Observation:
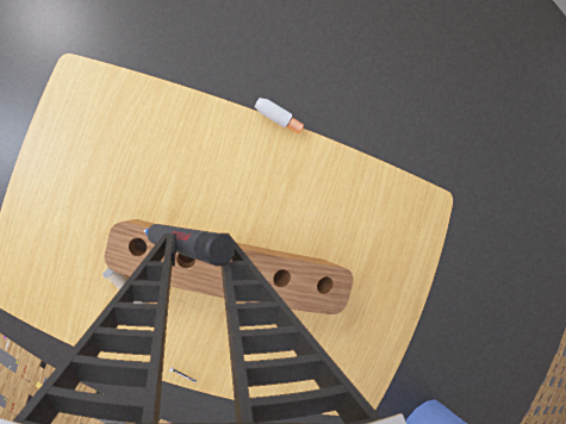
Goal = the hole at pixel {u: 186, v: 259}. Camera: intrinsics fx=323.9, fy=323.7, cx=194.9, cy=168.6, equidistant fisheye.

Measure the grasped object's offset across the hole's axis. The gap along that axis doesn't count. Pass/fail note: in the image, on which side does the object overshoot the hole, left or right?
Left

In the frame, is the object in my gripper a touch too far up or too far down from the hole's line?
up

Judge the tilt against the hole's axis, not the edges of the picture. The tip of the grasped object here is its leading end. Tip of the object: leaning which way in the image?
Left

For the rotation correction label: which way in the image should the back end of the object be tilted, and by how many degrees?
Left, 24°
